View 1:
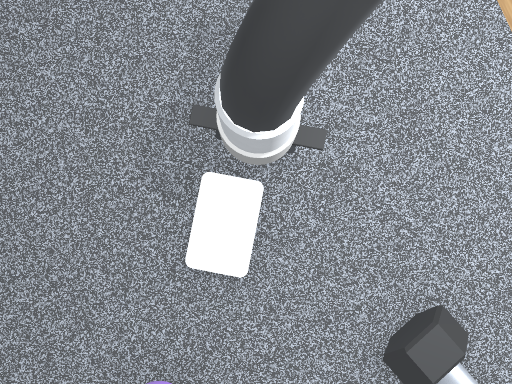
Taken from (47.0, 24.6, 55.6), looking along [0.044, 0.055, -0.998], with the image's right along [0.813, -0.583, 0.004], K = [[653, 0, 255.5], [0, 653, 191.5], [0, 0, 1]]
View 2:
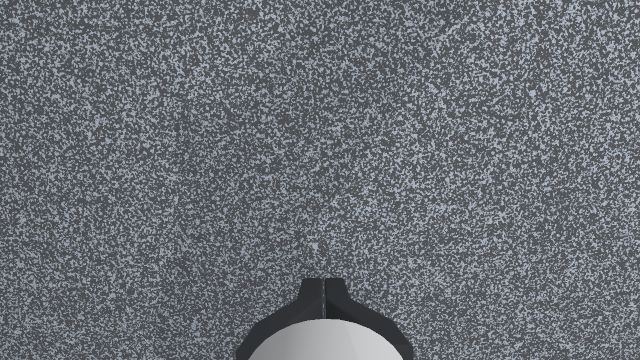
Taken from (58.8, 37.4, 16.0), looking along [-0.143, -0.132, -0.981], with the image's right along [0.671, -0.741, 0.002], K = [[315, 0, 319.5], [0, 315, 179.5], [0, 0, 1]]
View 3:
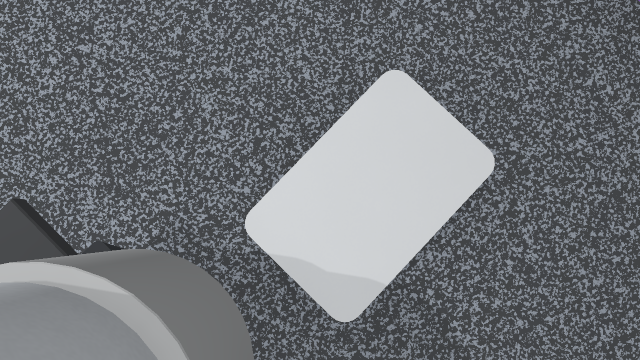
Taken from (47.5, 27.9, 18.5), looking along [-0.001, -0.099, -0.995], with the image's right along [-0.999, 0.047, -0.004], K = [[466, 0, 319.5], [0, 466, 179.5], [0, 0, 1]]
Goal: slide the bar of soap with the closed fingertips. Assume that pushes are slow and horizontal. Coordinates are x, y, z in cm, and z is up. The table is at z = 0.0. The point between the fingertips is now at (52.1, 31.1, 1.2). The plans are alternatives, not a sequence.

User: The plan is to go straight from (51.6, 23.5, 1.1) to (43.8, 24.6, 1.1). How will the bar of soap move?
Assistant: It slides, and turns clockwise by about 30° (seen from above).

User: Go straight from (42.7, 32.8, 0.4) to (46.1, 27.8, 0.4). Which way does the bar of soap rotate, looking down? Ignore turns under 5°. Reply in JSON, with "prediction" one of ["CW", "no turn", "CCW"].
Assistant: {"prediction": "CW"}

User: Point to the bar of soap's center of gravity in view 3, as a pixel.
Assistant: (367, 194)

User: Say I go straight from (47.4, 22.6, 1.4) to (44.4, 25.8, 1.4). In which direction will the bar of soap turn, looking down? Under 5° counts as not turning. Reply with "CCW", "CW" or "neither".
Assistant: CW

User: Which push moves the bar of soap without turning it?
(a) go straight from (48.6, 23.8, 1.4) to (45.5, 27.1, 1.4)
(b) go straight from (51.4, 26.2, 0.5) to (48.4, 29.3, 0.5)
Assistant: (a)
